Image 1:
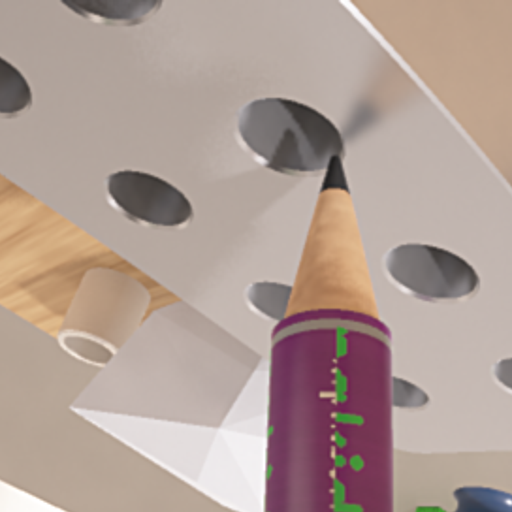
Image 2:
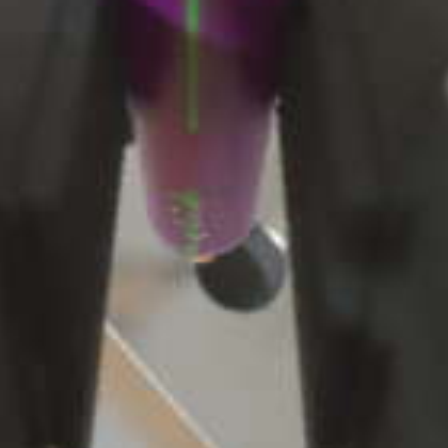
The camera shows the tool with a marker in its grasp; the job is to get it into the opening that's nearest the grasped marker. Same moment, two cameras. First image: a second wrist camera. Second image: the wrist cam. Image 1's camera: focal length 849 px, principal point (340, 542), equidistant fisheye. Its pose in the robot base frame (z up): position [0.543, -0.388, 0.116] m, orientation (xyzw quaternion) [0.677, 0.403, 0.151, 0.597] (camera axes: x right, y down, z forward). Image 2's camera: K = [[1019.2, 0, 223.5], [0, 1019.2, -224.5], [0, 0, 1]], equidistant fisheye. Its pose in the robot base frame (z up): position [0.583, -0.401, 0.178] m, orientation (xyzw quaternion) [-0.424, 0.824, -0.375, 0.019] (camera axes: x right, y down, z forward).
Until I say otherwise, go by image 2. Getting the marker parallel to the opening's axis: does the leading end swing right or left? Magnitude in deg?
Left, 15 degrees
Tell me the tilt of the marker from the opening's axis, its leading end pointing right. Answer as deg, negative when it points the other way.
15
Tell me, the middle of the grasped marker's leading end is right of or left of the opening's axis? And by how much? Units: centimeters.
Left, 0.57 cm
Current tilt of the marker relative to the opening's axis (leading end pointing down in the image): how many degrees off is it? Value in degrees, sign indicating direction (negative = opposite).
1
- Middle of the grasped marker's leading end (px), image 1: (335, 158)
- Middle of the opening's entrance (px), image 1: (288, 139)
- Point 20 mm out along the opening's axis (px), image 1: (225, 288)
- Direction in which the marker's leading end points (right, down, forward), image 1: [0.01, -0.97, 0.23]
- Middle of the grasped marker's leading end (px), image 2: (201, 260)
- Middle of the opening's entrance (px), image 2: (242, 265)
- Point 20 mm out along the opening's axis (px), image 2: (299, 223)
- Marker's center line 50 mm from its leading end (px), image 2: (203, 90)
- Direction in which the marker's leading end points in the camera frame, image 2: [-0.02, 0.68, 0.73]
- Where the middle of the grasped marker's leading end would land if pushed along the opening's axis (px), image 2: (198, 263)
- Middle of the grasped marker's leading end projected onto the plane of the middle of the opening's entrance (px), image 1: (339, 149)
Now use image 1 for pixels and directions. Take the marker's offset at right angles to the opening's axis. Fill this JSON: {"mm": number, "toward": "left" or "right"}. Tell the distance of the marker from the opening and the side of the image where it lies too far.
{"mm": 5.5, "toward": "right"}
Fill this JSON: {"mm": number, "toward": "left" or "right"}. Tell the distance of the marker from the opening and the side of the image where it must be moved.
{"mm": 5.5, "toward": "left"}
